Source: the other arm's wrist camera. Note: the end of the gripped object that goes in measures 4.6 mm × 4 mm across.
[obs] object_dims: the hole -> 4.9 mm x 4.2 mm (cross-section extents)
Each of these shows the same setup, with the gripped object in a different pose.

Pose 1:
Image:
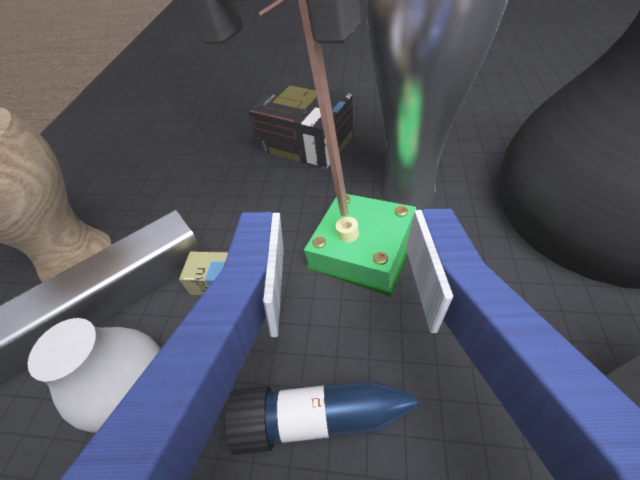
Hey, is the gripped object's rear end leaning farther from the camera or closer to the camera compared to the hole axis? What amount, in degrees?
0 degrees
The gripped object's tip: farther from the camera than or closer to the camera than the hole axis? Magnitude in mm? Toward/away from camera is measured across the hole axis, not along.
0.0 mm
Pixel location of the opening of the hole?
[346, 224]
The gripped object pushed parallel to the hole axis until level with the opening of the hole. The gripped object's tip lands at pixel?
[346, 224]

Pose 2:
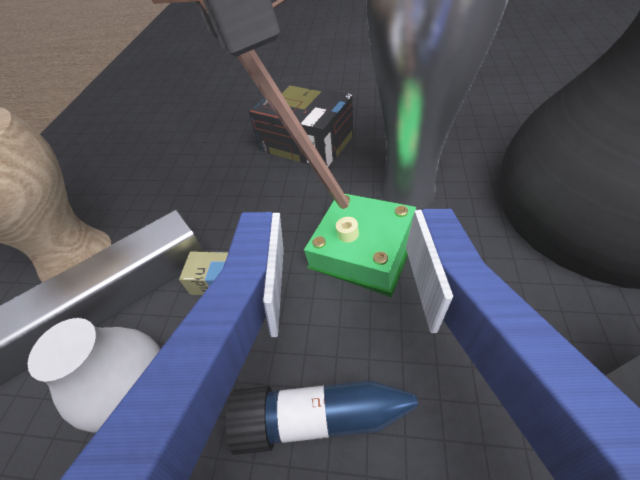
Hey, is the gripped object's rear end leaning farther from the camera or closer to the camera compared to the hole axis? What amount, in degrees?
Closer, 6 degrees
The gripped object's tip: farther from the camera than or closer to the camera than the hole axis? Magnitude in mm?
Closer, 6.1 mm
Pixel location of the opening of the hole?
[346, 224]
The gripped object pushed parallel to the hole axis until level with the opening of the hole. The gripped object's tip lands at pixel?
[349, 234]

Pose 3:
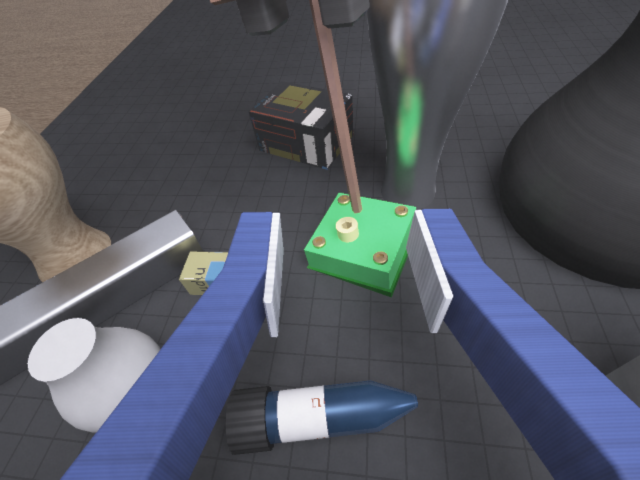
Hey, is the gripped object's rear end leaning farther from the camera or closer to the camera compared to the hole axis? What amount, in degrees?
Farther, 3 degrees
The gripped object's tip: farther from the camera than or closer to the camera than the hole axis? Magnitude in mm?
Closer, 1.9 mm
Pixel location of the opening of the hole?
[346, 224]
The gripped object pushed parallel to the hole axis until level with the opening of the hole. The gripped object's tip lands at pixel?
[359, 225]

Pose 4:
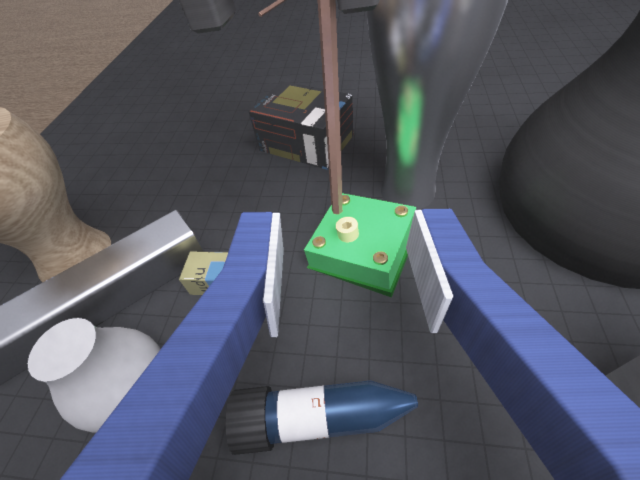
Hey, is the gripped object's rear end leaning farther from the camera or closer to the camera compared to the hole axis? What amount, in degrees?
Closer, 1 degree
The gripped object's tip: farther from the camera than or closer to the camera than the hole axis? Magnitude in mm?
Closer, 6.6 mm
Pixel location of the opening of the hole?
[346, 224]
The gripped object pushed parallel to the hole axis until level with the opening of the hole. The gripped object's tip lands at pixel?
[342, 236]

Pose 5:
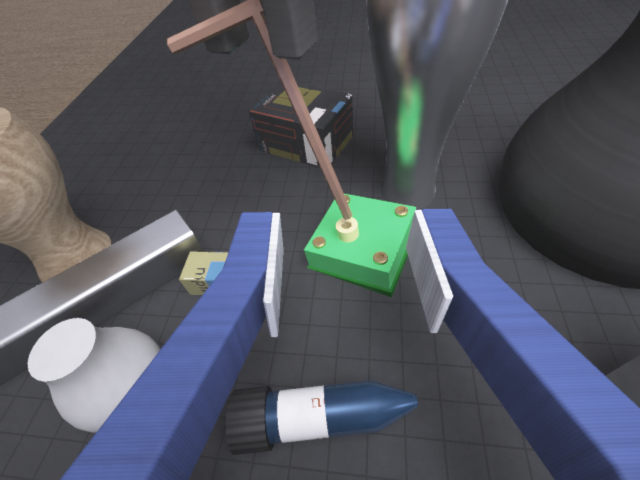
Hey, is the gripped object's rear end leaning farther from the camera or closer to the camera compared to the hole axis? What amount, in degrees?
Farther, 5 degrees
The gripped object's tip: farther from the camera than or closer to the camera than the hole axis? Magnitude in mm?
Closer, 0.6 mm
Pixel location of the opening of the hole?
[346, 224]
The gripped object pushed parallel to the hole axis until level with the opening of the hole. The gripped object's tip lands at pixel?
[349, 225]

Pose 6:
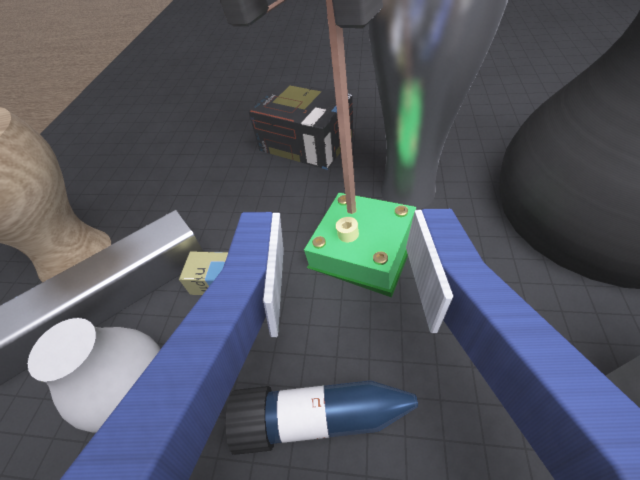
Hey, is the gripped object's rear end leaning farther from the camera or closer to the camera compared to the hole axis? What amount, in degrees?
Farther, 5 degrees
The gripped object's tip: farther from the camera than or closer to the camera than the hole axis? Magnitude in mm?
Closer, 1.2 mm
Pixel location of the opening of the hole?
[346, 224]
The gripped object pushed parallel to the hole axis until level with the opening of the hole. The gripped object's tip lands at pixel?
[353, 225]

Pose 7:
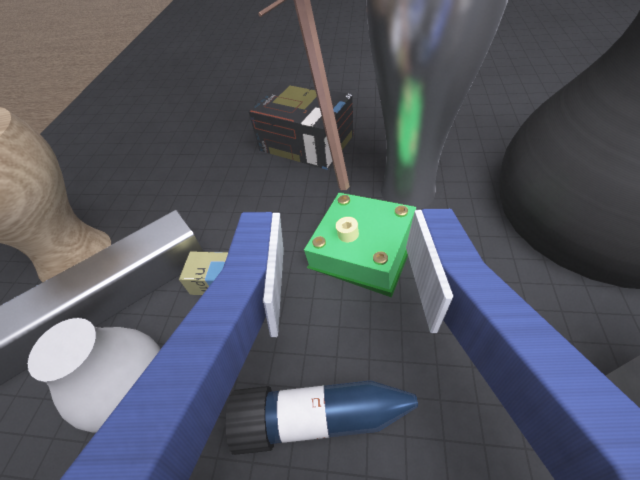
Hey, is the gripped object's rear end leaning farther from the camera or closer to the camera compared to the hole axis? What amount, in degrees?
Farther, 2 degrees
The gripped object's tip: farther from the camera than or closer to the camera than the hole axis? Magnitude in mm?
Farther, 3.0 mm
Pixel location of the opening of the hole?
[346, 224]
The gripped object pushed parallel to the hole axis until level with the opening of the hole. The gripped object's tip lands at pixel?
[349, 219]
